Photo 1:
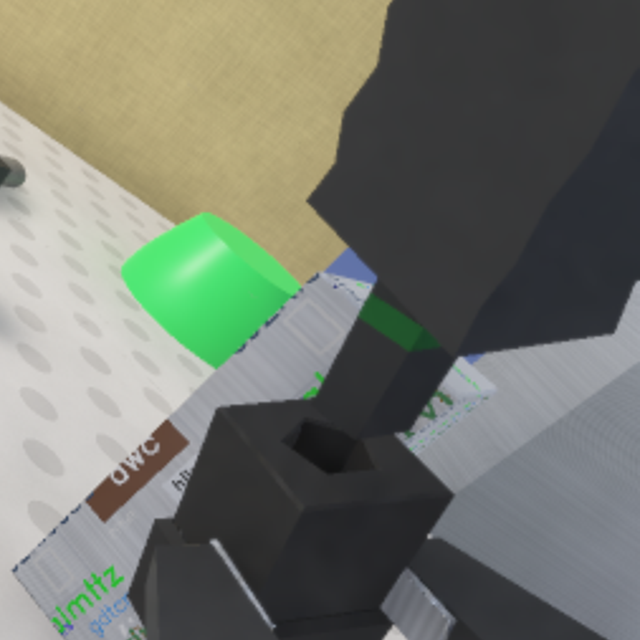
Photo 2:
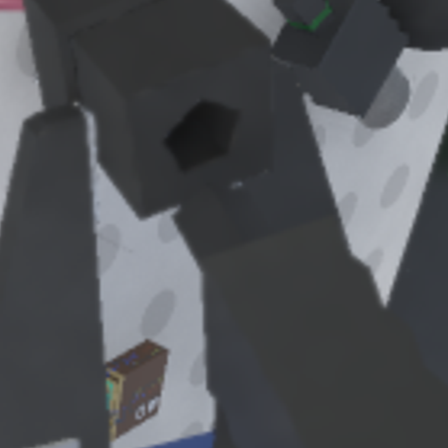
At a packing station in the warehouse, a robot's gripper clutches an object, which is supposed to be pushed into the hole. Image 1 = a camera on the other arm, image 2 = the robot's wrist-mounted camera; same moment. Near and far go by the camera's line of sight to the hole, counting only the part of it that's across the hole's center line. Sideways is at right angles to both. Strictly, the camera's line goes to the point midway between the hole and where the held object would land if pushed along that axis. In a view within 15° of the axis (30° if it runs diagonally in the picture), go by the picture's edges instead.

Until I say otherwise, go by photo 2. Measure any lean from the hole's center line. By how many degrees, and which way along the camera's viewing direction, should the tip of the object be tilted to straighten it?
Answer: 4.3° away from the camera
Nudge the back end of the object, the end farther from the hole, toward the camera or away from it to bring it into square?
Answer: Toward the camera
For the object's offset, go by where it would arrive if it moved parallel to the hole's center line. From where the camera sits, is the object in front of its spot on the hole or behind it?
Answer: behind
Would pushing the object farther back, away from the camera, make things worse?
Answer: Yes
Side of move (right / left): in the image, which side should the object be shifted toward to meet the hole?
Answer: Right
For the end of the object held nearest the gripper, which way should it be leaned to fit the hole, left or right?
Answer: right
